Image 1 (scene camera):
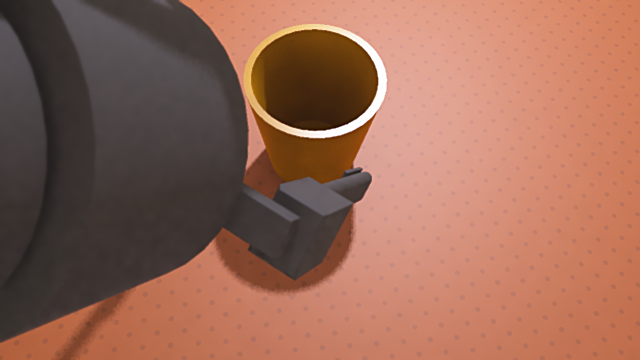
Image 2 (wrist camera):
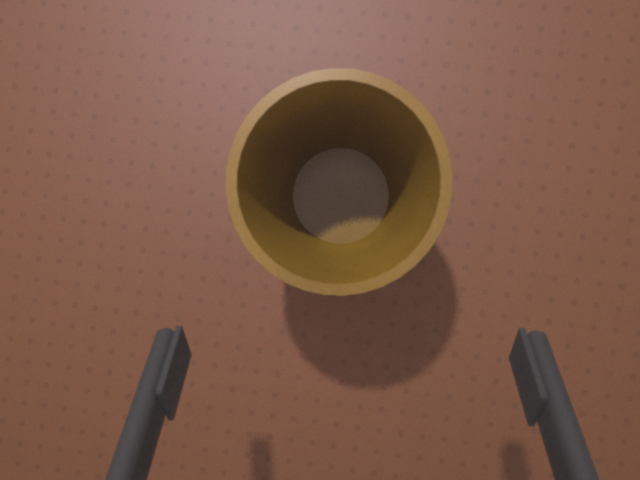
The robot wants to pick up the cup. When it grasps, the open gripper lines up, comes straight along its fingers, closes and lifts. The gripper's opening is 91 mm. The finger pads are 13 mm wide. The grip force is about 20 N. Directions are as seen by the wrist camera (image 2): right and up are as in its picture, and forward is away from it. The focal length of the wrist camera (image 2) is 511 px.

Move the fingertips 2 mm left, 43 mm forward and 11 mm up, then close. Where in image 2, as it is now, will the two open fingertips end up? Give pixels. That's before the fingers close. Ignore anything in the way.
(212, 286) and (462, 286)

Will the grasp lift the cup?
No

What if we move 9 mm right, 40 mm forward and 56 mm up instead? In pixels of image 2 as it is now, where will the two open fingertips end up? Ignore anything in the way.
(239, 163) and (494, 161)

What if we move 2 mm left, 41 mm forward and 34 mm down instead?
(210, 409) and (463, 413)
